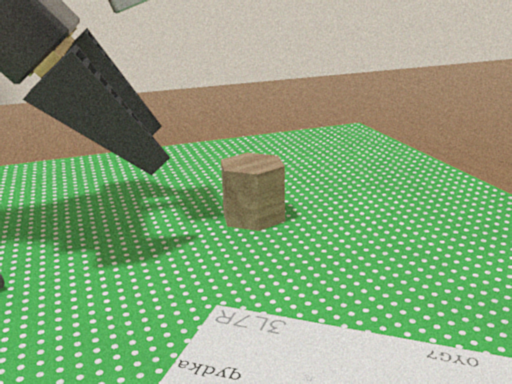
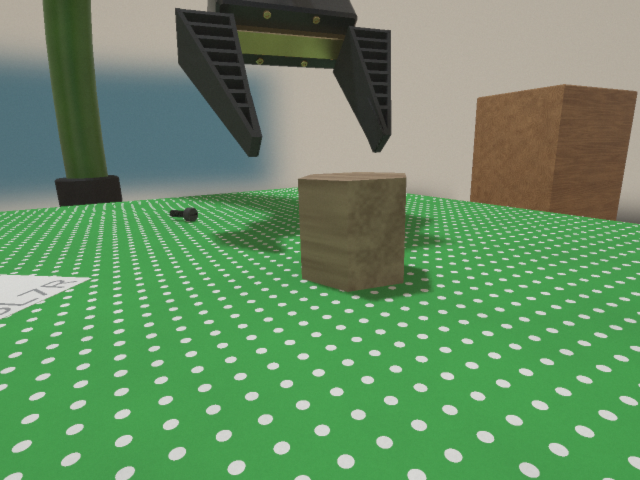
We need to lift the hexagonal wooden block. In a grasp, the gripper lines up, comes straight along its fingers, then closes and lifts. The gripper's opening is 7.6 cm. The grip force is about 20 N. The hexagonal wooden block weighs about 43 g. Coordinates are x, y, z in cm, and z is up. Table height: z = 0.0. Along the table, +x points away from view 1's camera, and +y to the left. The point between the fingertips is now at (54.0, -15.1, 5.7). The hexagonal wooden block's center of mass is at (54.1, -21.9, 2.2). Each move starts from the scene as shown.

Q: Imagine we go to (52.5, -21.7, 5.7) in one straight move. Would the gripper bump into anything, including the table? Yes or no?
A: No

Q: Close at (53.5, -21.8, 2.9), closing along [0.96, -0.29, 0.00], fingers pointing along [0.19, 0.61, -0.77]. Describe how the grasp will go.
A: It's held firmly, and lifts cleanly.

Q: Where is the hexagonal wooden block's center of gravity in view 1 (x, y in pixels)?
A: (252, 190)

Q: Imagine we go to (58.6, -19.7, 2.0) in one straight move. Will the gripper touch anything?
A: Yes.

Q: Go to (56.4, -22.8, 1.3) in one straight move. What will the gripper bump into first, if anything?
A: The hexagonal wooden block

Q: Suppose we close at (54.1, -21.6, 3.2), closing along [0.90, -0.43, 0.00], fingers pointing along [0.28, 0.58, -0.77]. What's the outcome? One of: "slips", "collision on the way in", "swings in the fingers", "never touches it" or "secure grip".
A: secure grip
